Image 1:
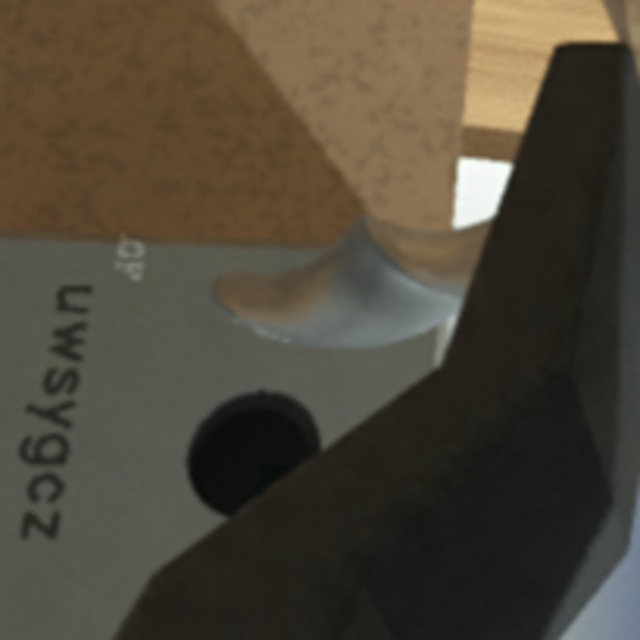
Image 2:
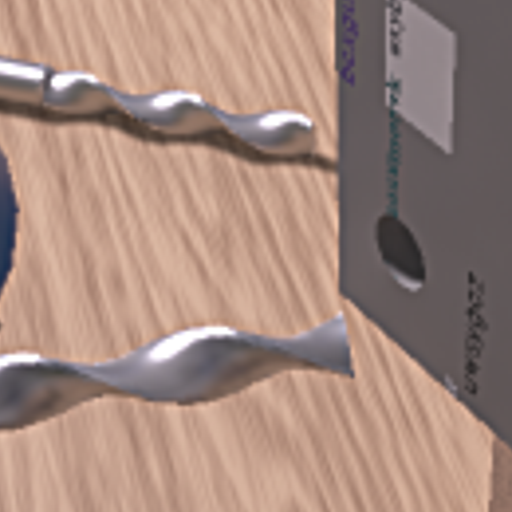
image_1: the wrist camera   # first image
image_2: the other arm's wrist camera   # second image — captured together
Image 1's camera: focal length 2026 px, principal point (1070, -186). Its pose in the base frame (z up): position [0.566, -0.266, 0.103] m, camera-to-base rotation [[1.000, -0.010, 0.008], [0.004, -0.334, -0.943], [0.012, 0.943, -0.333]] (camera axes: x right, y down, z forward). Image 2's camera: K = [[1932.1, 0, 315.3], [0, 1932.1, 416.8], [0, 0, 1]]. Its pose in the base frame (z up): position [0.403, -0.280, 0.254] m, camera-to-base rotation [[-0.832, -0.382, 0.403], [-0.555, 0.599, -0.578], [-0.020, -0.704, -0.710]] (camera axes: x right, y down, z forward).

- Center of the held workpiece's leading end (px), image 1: (266, 303)
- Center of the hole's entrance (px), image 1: (254, 454)
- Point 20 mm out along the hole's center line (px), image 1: (256, 443)
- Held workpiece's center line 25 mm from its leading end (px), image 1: (442, 262)
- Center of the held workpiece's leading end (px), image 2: (347, 345)
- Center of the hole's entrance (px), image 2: (400, 252)
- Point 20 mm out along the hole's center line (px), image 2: (269, 315)
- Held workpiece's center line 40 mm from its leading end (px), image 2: (36, 388)
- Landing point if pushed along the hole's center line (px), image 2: (401, 318)
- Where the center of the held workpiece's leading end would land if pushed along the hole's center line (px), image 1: (265, 314)
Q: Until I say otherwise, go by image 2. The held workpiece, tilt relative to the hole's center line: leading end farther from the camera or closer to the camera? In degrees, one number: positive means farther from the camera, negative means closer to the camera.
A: -20
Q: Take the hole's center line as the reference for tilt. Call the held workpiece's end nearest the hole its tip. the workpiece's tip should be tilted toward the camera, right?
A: no
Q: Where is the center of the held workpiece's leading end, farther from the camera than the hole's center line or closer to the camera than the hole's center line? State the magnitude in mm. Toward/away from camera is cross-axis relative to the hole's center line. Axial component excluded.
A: Farther, 7.9 mm
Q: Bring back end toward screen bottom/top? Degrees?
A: Toward screen bottom, 18°
